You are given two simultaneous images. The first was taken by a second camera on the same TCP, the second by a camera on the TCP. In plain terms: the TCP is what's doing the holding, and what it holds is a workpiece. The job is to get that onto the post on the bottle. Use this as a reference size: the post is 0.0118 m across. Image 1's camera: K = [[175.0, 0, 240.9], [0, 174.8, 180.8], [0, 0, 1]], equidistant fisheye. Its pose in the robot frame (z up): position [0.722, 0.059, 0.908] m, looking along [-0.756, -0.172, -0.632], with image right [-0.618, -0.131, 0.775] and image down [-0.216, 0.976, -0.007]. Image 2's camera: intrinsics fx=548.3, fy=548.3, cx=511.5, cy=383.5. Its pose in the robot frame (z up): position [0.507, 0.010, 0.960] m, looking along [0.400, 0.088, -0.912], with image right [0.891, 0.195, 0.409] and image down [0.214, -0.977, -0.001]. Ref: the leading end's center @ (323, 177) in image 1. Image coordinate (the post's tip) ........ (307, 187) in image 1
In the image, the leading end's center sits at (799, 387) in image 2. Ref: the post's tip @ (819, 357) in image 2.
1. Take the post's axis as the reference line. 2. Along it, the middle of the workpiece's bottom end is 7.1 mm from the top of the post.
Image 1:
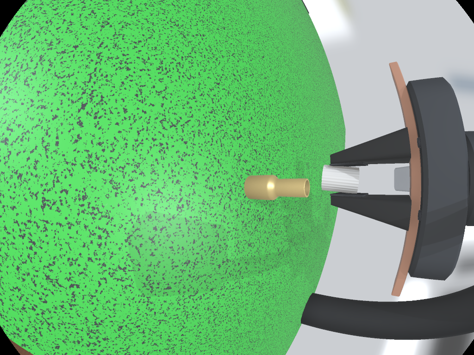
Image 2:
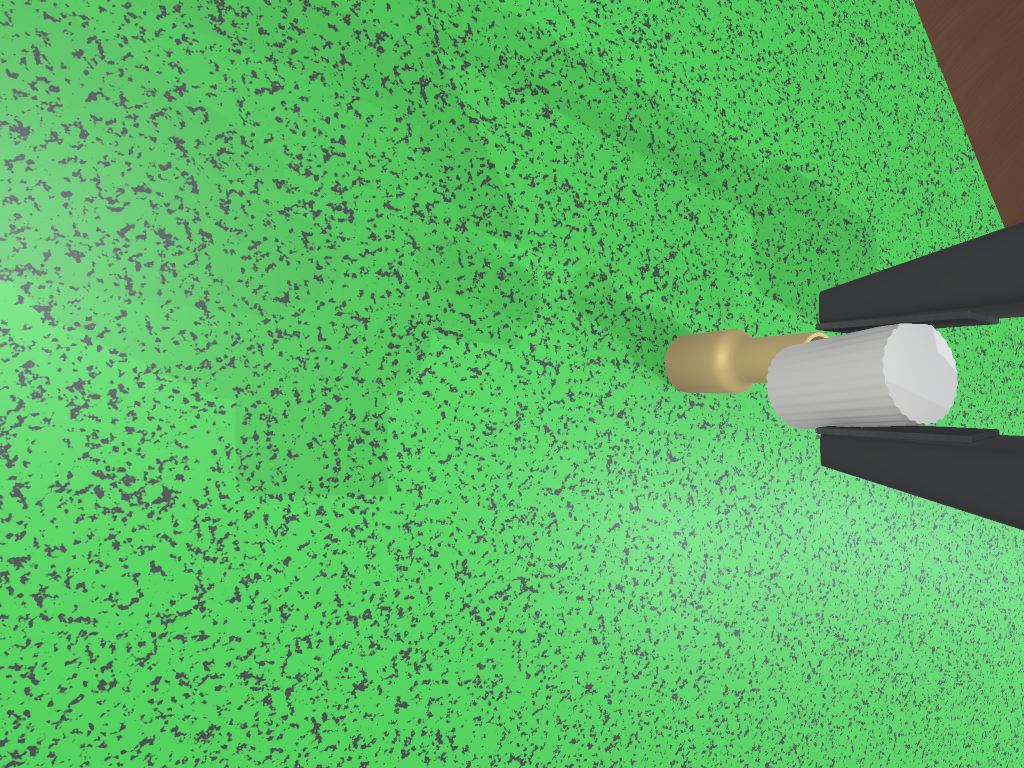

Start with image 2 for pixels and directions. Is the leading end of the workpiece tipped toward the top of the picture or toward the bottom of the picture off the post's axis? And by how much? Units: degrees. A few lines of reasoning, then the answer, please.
Leading end at (799, 387)
20 mm back along its center line: (895, 375)
If it were straight, that would be at (903, 387)
The difference has a component of 12.7 px toward the top of the picture
At about 5.84 px/mm, that's 12.7 / 5.84 = 2.2 mm
Its rear end leans asin(2.2 / 20) = 6° that way, so its leading end points toward the bottom of the picture
Answer: 6 degrees down
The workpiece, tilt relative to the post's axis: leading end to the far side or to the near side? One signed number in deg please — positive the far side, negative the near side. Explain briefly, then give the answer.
If it were straight, the workpiece would be seen about 52° from end-on
It's seen about 47° from end-on
Its rear end leans 52 - 47 = 5° to the near side, so its leading end points to the far side
Answer: 5
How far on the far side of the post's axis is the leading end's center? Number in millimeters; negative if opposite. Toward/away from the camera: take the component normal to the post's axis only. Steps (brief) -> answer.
Image 2: leading end at (799, 387), post at (819, 357)
Image 1: leading end at (323, 177), post at (307, 187)
Let g be the gap along the axis, d the offset away from image 2's camera, and s the offset downward in image 2
s ≈ 6.3 mm
In image 2 it looks -3.7 mm out along the axis: 0.8 g + 0.59 d - 0.02 s = -3.7
In image 1 it looks 11.4 mm out along the axis: 0.95 g - 0.3 d - 0.02 s = 11.4
Solving: g = 7.2 mm, d = -15.8 mm
Answer: -15.8
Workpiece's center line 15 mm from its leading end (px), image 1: (344, 179)
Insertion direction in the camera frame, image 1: [-0.77, 0.01, 0.63]
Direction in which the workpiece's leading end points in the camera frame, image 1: [-0.82, -0.10, 0.56]
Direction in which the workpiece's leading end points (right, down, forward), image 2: [-0.32, 0.11, 0.94]
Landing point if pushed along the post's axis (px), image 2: (770, 386)
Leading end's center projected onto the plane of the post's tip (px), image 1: (313, 177)
